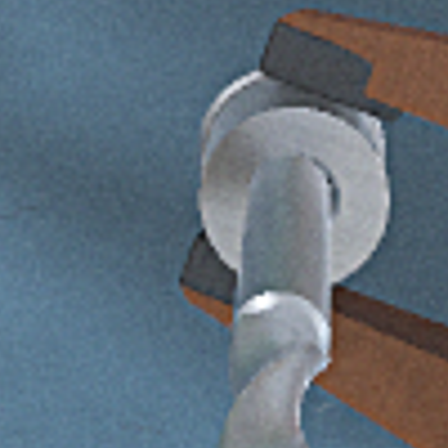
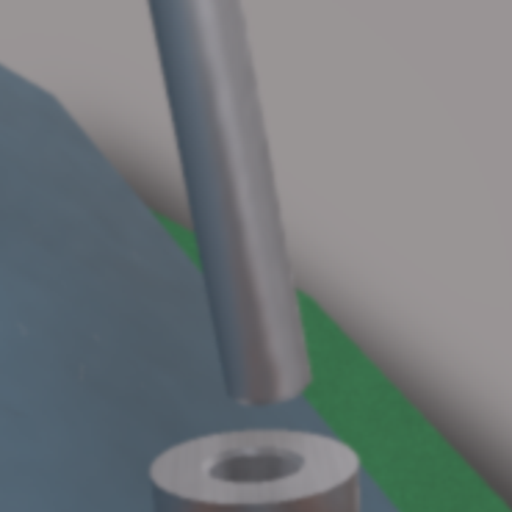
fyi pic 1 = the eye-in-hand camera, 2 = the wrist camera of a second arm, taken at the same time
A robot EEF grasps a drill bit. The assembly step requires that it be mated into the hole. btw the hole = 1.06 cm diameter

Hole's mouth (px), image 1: (293, 200)
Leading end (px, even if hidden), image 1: (289, 189)
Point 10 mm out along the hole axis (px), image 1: (295, 216)
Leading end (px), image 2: (270, 393)
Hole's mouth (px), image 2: (253, 464)
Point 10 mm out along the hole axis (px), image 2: (248, 382)
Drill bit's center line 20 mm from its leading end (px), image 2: (238, 228)
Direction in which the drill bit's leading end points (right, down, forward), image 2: [0.21, 0.95, 0.23]
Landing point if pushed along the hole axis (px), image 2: (274, 457)
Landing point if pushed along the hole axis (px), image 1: (288, 177)
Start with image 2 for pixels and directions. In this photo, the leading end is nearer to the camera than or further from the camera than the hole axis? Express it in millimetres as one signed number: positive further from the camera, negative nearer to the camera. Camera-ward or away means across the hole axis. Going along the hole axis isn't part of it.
1.8
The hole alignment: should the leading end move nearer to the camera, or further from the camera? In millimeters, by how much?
1.8 mm nearer
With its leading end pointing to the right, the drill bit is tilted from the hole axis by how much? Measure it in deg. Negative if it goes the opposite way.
7
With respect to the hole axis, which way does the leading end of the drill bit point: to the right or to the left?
Right
